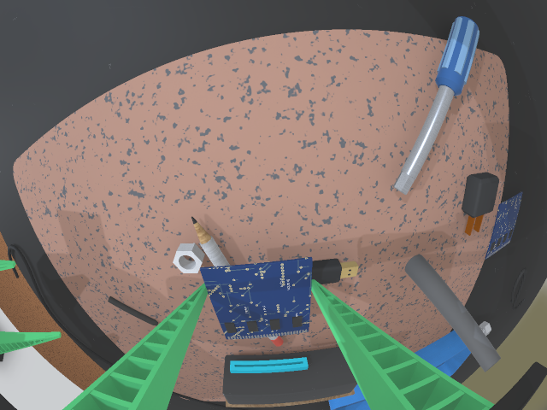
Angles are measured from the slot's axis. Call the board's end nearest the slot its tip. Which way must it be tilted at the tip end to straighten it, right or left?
left
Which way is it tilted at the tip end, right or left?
right
